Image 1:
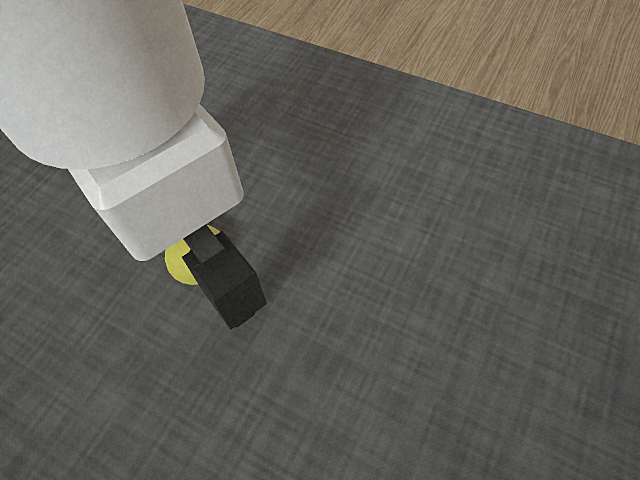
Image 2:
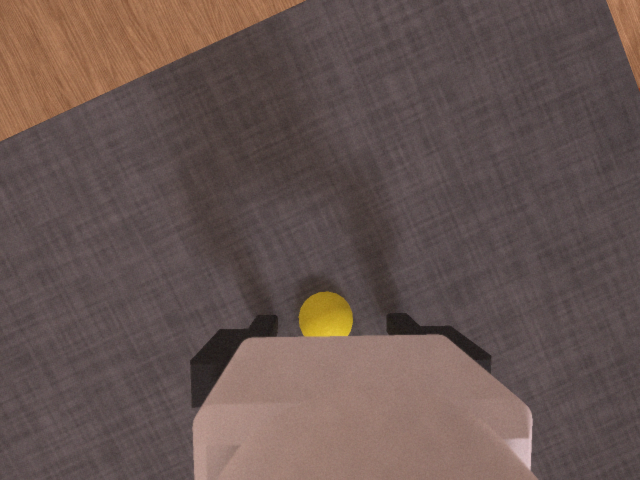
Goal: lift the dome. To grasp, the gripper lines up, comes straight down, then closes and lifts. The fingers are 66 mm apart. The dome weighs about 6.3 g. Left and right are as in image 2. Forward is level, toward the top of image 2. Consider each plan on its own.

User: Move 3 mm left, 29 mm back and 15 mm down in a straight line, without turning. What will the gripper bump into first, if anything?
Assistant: The table

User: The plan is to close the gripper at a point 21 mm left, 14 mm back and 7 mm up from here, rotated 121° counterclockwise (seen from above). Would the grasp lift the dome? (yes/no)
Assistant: no
